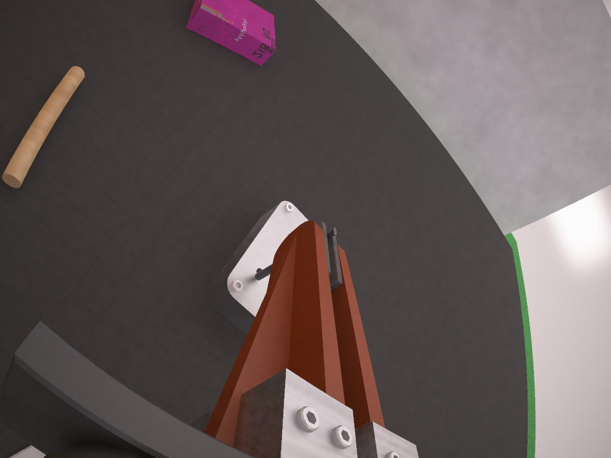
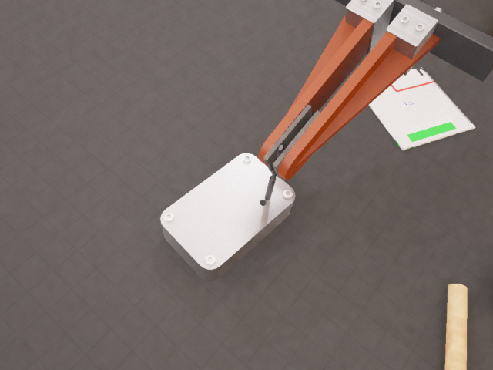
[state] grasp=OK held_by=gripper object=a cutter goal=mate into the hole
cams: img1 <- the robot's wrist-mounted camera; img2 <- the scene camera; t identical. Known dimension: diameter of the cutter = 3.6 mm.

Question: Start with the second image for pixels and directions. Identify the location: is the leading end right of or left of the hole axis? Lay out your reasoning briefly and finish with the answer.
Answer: Leading end at x=267, y=198, hole at x=262, y=202
Gap along the axis ≈ 1.0 mm
Pushed straight in, it lands at x=267, y=198
Its miss has a component of 3.4 px right
Scale that way ≈ 1.73 px/mm
Offset = 3.4 / 1.73 = 2.0 mm
Answer: Right
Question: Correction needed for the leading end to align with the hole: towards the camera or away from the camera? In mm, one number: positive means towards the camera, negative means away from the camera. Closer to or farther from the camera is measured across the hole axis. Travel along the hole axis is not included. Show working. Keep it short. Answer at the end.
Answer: The second image: leading end at x=267, y=198, hole at x=262, y=202
The first image: leading end at x=257, y=277, hole at x=259, y=272
Let g be the gap along the axis, d the offset away from the second image's camera, and s the offset to the right in the second image
s ≈ 2.0 mm
In the second image it looks 3.2 mm out along the axis: 0.51 g + 0.86 d - 0.01 s = 3.2
In the first image it looks -2.0 mm out along the axis: 0.64 g - 0.43 d - 0.64 s = -2.0
Solving: g = 1.0 mm, d = 3.2 mm
Answer: 3.2
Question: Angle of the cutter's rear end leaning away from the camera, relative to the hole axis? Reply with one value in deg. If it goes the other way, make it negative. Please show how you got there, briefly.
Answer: If it were straight, the cutter would be seen about 32° from end-on
It's seen about 29° from end-on
Its rear end leans 32 - 29 = 3° towards the camera, so its leading end points away from the camera
Answer: -3
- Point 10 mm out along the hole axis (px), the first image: x=272, y=265
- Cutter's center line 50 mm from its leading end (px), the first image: x=334, y=231
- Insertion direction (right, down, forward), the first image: [-0.66, 0.39, 0.64]
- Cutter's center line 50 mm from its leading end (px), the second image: x=280, y=147
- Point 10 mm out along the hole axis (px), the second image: x=265, y=193
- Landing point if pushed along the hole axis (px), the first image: x=256, y=277
